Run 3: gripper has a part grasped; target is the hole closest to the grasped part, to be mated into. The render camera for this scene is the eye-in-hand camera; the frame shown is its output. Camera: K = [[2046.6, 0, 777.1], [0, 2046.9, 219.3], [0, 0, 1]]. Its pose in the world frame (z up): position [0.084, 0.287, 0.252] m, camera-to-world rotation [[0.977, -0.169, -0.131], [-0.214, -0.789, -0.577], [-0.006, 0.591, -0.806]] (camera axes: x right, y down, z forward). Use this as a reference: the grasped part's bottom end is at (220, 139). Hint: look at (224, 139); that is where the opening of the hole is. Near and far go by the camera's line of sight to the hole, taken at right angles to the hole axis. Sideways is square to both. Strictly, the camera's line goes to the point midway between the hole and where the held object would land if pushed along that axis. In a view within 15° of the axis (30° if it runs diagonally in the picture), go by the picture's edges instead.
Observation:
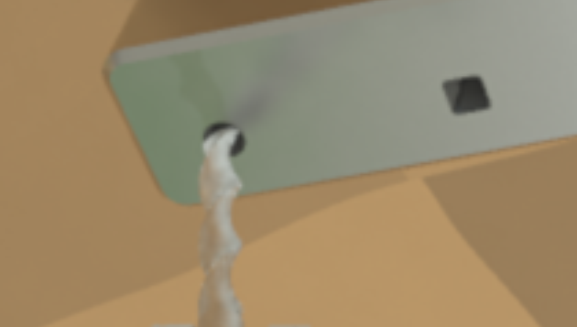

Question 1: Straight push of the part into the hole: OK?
Not yet. Swing the part's tail end 11 degrees left and 6 degrees away from the camera, pivoting on its leading end. Then guide it straight in.
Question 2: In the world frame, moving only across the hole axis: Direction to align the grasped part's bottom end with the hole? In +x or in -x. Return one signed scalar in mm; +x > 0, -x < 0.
0.1
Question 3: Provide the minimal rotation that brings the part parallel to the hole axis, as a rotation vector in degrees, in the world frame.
[-2, -13, 0]
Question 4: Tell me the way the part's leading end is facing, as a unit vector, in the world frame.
[-0.22, 0.04, -0.98]
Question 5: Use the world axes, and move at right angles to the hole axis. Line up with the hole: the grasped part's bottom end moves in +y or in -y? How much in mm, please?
-y, 0.5 mm
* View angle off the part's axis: 33 degrees
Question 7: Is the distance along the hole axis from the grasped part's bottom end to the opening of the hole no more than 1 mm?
Yes
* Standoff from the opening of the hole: 0.6 mm
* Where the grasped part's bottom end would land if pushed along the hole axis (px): (221, 136)
